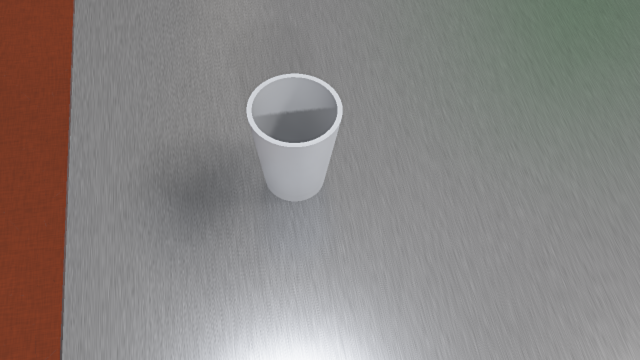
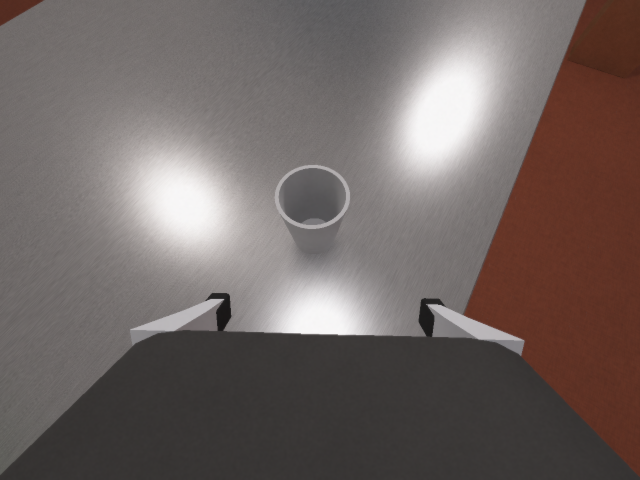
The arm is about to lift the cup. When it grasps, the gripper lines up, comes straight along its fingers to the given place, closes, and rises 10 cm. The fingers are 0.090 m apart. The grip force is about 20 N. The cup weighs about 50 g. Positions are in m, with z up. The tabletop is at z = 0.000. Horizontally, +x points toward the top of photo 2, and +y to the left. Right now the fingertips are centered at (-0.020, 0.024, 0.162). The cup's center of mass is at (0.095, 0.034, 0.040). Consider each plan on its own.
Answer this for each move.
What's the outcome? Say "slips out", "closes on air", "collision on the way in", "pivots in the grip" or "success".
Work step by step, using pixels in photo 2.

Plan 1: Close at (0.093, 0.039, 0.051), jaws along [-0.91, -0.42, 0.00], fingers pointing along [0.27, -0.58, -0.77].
Open fingertips: (289, 180) and (327, 253)
Their height above the table: 0.051 m
Way in: clear.
The fingers overlap it by 0.041 m from their tips.
Width at the pads: 0.058 m
Once gripped, the pads press on it about 10° from head-on.
Weight: about 50 g
Center of mass: (313, 218)
The pads can hold that.
Answer: success

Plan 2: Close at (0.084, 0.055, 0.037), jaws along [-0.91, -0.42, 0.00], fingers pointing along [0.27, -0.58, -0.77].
Open fingertips: (275, 195) and (310, 267)
Their height above the table: 0.037 m
Way in: clear.
The fingers overlap it by 0.014 m from their tips.
They meet a corner or a slope.
That's too steep for friction to hold.
Answer: slips out

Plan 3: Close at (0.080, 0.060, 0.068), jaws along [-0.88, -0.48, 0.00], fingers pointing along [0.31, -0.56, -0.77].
Open fingertips: (263, 182) and (306, 258)
Their height above the table: 0.068 m
Way in: clear.
The fingers overlap it by 0.011 m from their tips.
They meet a corner or a slope.
That's too steep for friction to hold.
Answer: slips out

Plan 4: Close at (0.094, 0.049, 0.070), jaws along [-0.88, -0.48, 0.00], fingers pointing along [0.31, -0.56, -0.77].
Open fingertips: (275, 169) and (319, 243)
Their height above the table: 0.070 m
Way in: clear.
The fingers overlap it by 0.020 m from their tips.
Width at the pads: 0.060 m
Once gripped, the pads press on it about 20° from head-on.
Weight: about 50 g
Center of mass: (313, 218)
The pads can hold that.
Answer: success

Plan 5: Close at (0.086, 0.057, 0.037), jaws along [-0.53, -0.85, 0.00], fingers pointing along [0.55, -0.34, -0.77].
Open fingertips: (255, 207) and (328, 248)
Their height above the table: 0.037 m
Way in: clear.
The fingers overlap it by 0.022 m from their tips.
They meet a corner or a slope.
That's too steep for friction to hold.
Answer: slips out

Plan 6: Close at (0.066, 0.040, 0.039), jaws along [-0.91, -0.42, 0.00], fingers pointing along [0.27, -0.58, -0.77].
Open fingertips: (288, 208) and (326, 284)
Their height above the table: 0.039 m
Way in: a finger hits the cup at (287, 203).
Answer: collision on the way in
